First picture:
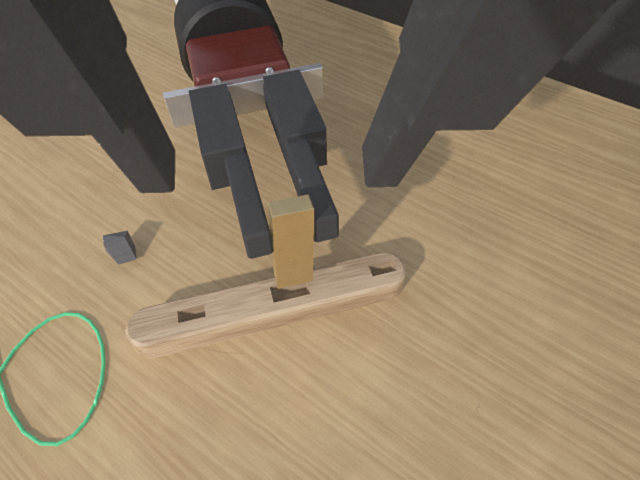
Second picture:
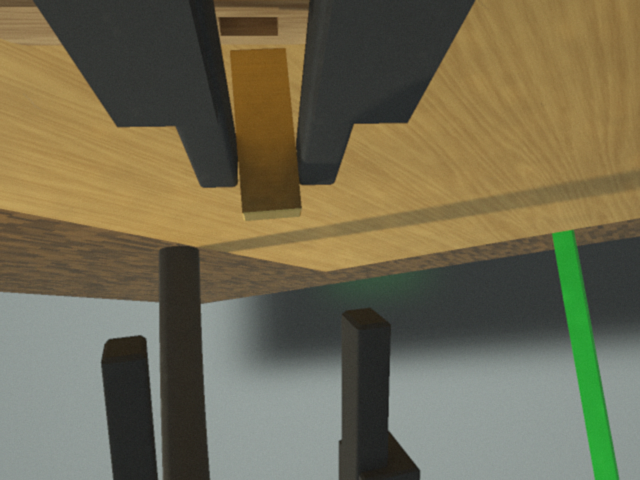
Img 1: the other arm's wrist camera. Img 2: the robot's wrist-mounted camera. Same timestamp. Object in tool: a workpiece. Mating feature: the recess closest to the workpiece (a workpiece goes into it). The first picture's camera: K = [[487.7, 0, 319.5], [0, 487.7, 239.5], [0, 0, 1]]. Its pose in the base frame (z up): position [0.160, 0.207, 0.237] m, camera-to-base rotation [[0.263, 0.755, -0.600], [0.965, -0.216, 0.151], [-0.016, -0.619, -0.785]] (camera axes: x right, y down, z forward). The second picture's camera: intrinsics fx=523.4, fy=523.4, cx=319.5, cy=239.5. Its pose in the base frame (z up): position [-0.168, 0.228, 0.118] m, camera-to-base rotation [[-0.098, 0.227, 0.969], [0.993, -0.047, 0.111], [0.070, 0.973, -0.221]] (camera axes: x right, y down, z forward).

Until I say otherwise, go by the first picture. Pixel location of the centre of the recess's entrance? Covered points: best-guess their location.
(289, 290)
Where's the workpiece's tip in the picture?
(293, 278)
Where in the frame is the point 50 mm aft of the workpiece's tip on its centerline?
(291, 221)
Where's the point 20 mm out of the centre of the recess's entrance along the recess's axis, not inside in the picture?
(287, 270)
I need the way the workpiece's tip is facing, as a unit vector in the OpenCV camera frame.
[-0.02, 0.62, 0.79]
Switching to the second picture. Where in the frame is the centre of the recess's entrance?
(249, 26)
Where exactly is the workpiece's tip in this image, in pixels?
(258, 55)
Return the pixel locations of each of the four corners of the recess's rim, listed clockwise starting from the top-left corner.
(218, 17), (278, 17), (278, 35), (220, 36)
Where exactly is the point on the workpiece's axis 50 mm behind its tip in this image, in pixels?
(269, 183)
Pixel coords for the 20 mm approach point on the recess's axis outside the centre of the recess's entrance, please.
(251, 75)
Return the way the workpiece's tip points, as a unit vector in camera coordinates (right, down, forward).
[-0.10, -0.97, 0.21]
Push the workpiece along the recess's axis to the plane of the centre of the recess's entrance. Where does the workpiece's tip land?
(256, 27)
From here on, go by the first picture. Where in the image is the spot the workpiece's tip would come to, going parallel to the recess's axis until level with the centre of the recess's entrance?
(294, 289)
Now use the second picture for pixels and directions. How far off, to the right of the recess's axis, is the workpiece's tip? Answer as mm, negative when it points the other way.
3
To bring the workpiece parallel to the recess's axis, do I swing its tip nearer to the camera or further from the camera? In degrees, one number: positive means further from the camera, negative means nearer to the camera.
0.5
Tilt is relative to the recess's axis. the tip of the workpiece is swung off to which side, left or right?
left
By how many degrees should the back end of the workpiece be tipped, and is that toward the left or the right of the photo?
2.0°, toward the left.
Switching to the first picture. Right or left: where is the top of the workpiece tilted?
right
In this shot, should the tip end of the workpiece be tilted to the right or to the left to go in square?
It should be tilted to the right.
